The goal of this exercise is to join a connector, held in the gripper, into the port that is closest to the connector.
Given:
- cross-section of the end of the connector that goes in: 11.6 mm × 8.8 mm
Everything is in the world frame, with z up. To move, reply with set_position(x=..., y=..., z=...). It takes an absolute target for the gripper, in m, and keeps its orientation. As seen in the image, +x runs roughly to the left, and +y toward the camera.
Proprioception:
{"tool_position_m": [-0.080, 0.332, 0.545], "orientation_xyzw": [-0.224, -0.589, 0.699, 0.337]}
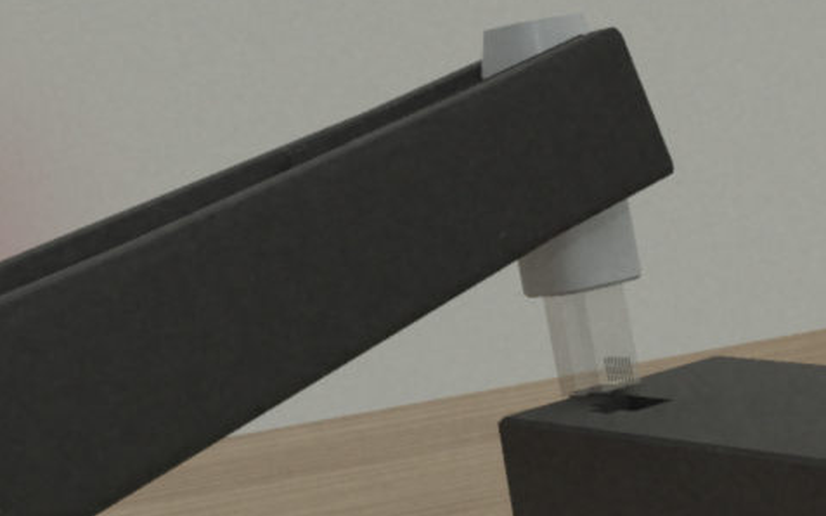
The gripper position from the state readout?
[-0.080, 0.332, 0.545]
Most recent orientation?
[-0.224, -0.589, 0.699, 0.337]
